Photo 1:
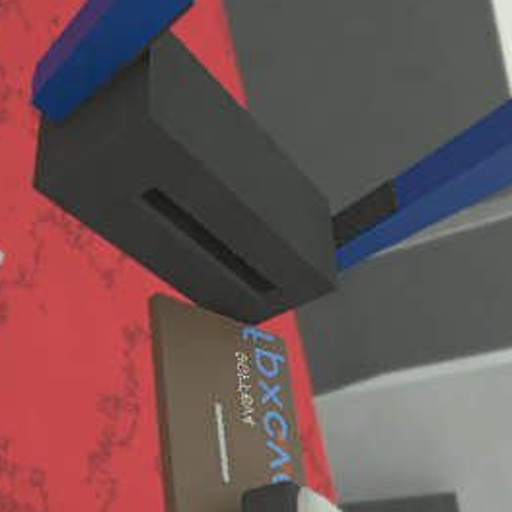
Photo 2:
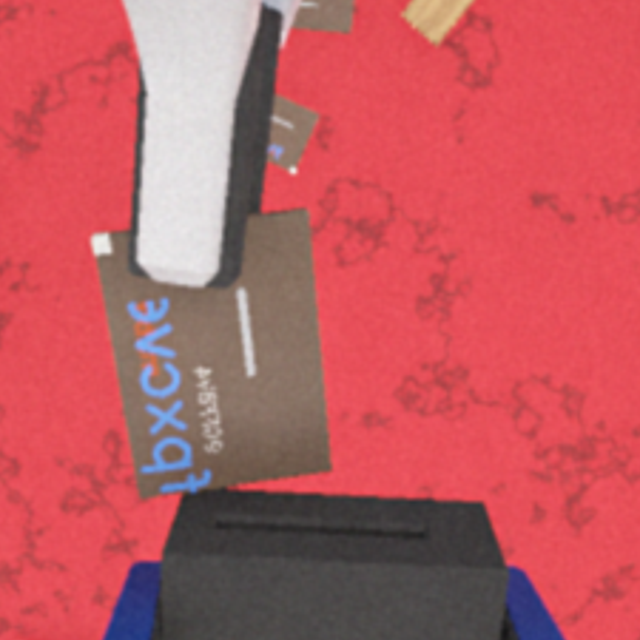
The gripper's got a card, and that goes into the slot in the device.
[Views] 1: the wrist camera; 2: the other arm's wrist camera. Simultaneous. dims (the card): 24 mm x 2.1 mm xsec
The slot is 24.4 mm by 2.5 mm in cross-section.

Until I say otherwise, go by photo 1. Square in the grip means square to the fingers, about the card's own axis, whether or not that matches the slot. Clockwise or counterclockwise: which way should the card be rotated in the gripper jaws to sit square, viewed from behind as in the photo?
Clockwise
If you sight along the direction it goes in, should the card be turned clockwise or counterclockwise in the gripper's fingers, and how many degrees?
Clockwise, 14 degrees
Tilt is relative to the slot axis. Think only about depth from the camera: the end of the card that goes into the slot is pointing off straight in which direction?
Toward the camera
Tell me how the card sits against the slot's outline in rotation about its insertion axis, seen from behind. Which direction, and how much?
Counterclockwise, 10 degrees
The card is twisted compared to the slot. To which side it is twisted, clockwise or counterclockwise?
Counterclockwise
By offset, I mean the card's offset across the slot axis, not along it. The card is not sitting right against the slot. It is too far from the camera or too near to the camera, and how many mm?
Too far from the camera, by 12.4 mm.
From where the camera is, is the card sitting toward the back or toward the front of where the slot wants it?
back
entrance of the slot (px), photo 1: (213, 250)
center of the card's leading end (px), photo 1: (220, 318)
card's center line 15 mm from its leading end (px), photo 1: (232, 420)
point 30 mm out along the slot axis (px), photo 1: (219, 472)
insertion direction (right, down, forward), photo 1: [-0.05, -0.89, 0.45]
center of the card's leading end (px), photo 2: (236, 483)
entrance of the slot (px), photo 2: (318, 526)
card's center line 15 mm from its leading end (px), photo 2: (220, 367)
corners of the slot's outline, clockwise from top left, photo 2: (215, 515), (422, 526), (424, 536), (213, 525)
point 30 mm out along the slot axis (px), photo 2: (331, 270)
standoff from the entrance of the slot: 1.7 mm
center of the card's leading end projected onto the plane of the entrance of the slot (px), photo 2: (236, 495)
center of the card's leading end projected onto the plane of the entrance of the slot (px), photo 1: (220, 308)
